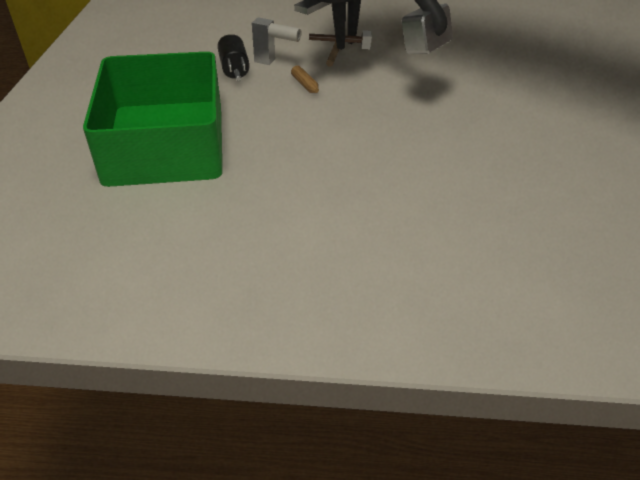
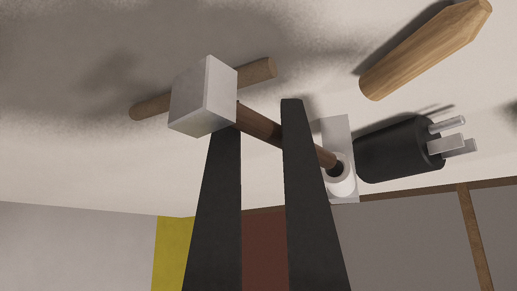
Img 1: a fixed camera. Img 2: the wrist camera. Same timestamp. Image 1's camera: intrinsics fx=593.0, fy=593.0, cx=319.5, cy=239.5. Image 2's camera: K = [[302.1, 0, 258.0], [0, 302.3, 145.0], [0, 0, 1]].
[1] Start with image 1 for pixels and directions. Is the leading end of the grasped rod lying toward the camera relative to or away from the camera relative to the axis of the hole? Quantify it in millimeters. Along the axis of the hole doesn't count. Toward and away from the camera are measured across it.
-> away, 0.5 mm
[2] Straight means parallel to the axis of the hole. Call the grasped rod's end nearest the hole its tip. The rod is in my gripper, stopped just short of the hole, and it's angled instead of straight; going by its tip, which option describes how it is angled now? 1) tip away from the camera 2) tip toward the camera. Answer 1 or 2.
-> 2
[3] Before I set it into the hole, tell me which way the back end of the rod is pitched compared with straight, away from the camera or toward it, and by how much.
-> Away from the camera by 20.4°
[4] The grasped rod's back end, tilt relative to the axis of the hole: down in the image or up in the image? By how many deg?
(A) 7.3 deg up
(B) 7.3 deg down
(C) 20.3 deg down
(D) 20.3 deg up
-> A
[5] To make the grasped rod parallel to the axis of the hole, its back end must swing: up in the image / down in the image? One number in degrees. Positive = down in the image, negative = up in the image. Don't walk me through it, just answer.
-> 7.3
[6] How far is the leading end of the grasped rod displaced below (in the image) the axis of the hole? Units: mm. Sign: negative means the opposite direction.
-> -0.3
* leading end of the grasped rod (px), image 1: [308, 36]
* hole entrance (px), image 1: [298, 35]
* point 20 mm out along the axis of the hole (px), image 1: [318, 38]
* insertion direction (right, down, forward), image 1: [-0.93, -0.27, 0.26]
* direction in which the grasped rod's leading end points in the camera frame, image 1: [-1.00, -0.04, -0.03]
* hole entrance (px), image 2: [333, 167]
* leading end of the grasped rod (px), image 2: [328, 160]
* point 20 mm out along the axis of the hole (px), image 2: [326, 152]
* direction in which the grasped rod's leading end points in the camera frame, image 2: [0.66, 0.28, 0.70]
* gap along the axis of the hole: 10.1 mm
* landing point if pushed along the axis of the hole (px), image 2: [332, 167]
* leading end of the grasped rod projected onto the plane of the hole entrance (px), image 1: [299, 34]
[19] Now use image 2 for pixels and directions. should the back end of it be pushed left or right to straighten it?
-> right
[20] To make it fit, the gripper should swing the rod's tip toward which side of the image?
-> Left
